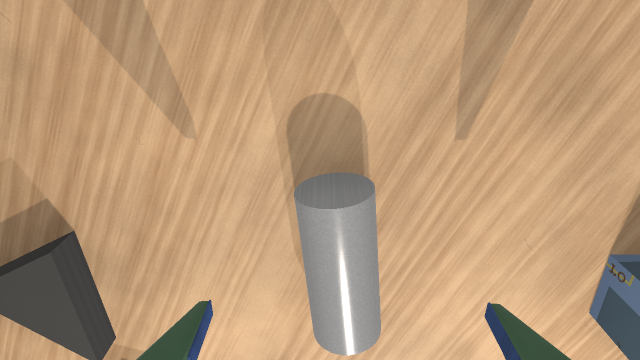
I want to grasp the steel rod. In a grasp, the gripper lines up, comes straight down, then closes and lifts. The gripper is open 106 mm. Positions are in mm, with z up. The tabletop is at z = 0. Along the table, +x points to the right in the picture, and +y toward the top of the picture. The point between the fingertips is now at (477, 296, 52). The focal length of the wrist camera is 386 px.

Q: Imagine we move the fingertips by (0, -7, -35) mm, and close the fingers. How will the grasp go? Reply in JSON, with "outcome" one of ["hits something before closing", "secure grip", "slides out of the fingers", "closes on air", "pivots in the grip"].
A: {"outcome": "secure grip"}

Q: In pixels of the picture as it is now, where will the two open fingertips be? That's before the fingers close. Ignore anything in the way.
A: (233, 266) and (455, 268)

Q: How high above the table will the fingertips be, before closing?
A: 17 mm
